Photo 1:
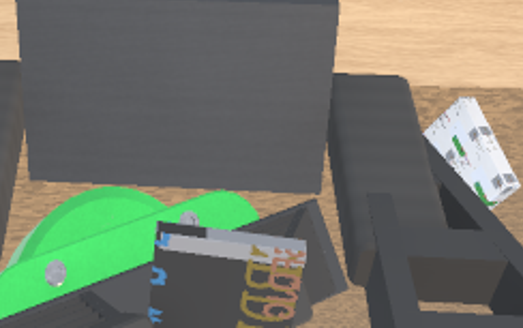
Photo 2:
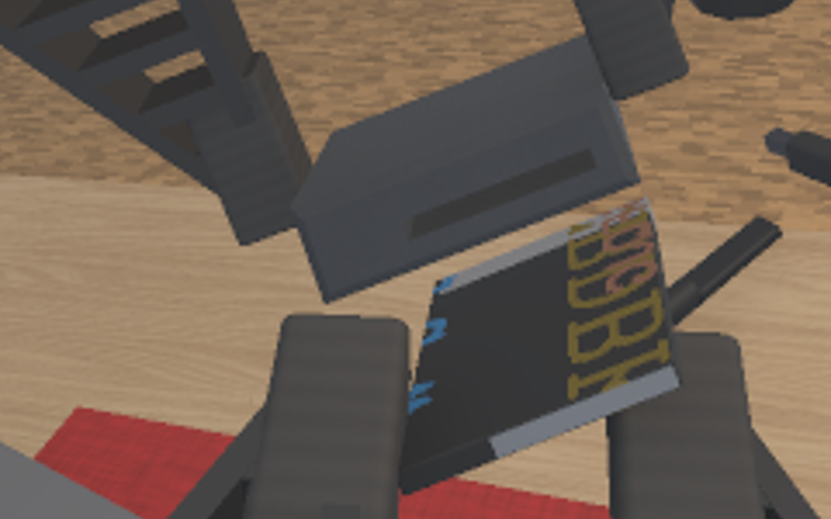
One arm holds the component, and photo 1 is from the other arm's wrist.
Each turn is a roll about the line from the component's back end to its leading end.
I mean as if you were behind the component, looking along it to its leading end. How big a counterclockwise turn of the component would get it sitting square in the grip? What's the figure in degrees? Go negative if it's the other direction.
-25
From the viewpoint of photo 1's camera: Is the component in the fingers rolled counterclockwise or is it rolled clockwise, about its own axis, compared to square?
Clockwise
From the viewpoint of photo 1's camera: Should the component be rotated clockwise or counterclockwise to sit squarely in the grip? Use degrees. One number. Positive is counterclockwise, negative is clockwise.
25
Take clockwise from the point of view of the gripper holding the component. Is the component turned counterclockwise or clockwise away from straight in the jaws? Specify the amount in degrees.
Counterclockwise, 25°
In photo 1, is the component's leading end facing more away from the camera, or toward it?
Toward
